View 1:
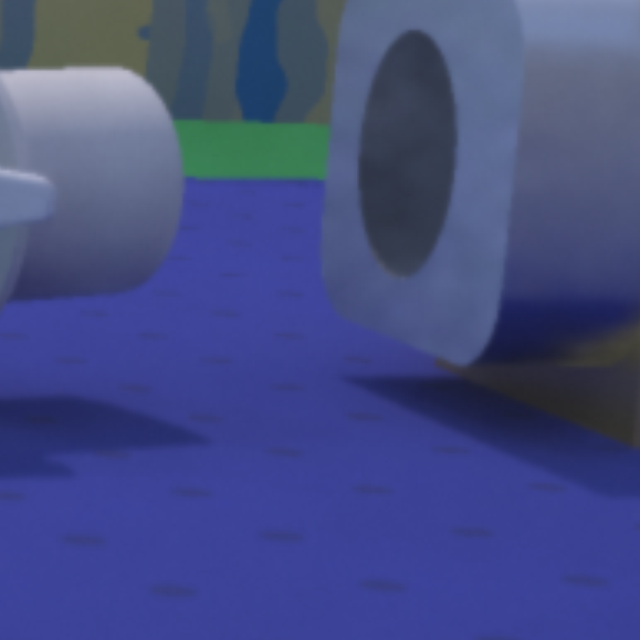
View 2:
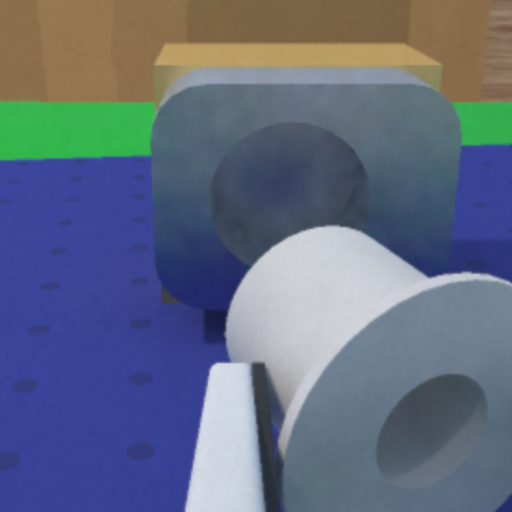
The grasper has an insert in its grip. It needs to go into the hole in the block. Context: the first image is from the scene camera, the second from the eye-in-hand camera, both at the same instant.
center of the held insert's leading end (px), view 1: x=111, y=181
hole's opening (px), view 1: x=405, y=155
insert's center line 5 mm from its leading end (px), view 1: x=83, y=182
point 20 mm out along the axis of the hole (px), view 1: x=276, y=151
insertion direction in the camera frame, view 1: [0.99, 0.00, 0.17]
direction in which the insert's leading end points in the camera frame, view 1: [0.86, -0.11, 0.49]
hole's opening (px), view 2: x=289, y=201
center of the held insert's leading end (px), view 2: x=314, y=315
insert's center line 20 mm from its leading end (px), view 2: x=378, y=378
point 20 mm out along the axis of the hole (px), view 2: x=298, y=234
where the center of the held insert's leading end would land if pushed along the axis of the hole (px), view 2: x=290, y=221
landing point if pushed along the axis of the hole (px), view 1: x=403, y=188
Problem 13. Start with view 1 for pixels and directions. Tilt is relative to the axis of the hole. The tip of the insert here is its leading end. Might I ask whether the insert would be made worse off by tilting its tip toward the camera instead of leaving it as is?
No
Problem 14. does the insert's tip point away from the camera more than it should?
yes
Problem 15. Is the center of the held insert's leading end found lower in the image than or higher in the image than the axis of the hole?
lower
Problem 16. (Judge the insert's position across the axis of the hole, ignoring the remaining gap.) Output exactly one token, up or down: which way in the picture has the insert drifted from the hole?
down
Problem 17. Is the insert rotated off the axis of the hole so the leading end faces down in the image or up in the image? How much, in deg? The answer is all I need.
3 degrees up
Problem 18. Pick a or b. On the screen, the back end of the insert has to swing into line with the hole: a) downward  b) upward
b
